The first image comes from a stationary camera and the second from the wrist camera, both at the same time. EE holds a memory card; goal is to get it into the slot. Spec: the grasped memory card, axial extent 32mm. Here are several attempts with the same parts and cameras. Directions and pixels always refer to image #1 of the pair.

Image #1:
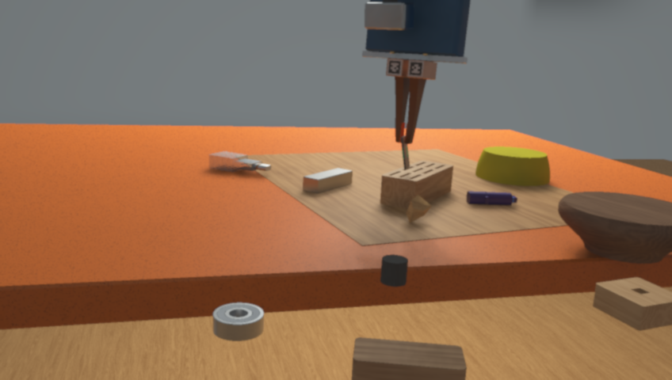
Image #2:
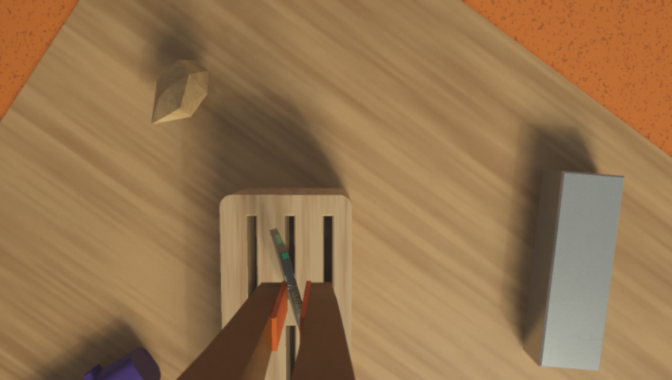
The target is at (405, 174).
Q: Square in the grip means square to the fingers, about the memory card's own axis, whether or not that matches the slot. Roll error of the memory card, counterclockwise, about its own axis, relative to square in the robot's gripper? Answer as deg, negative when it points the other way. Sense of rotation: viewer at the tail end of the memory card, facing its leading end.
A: +14.9
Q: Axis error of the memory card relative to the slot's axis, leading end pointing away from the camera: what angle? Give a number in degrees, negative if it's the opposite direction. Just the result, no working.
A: -4.6
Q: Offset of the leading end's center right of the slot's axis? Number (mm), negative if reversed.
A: +1.5
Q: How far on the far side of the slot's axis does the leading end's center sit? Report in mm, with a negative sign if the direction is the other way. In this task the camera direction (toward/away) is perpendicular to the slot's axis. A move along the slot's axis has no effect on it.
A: +1.5
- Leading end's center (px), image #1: (407, 168)
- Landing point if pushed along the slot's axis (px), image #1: (406, 174)

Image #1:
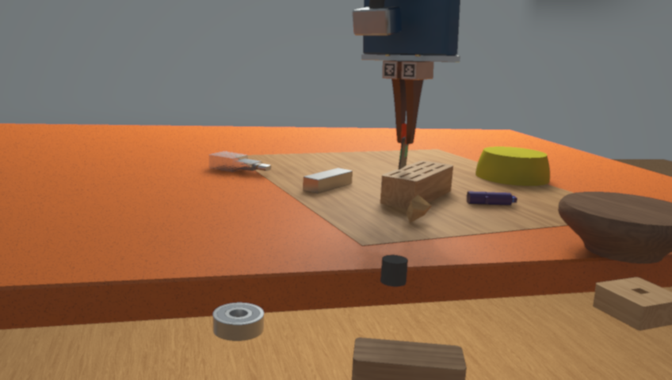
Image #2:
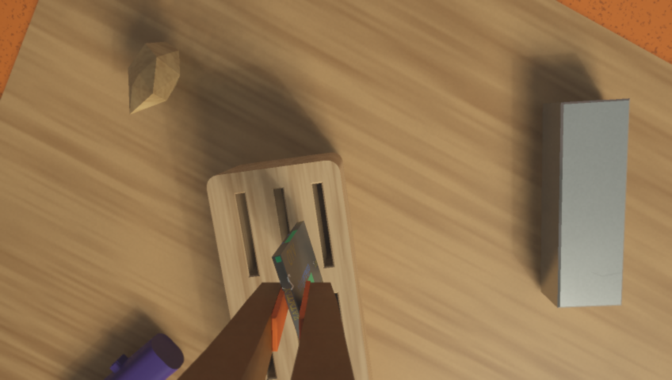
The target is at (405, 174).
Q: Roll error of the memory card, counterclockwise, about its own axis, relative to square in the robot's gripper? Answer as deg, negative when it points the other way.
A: +16.8
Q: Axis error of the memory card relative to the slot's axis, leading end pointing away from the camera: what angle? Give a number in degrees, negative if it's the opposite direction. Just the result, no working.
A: +1.0
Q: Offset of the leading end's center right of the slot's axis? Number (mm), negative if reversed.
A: -3.5
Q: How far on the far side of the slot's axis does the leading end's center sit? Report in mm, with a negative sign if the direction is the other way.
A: +11.0
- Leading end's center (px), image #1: (402, 167)
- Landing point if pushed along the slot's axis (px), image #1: (401, 172)

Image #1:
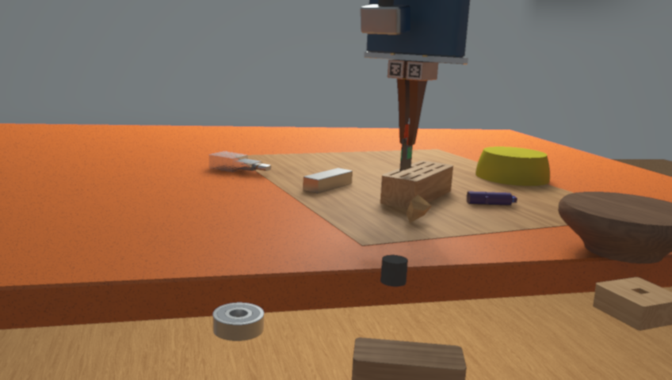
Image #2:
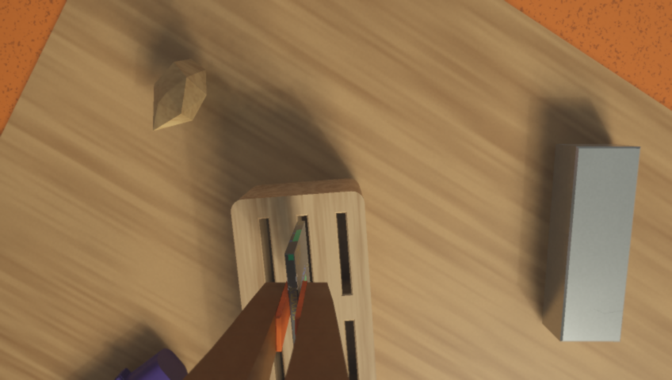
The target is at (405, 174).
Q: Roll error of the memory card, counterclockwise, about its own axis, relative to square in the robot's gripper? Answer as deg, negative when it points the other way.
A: +4.4
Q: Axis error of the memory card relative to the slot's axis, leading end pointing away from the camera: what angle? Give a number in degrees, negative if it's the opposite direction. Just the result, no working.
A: +0.1
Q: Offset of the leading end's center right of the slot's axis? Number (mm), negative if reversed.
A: -0.1
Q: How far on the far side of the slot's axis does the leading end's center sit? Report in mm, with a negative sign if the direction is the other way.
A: -0.1
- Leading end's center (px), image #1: (405, 169)
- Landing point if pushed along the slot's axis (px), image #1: (404, 174)
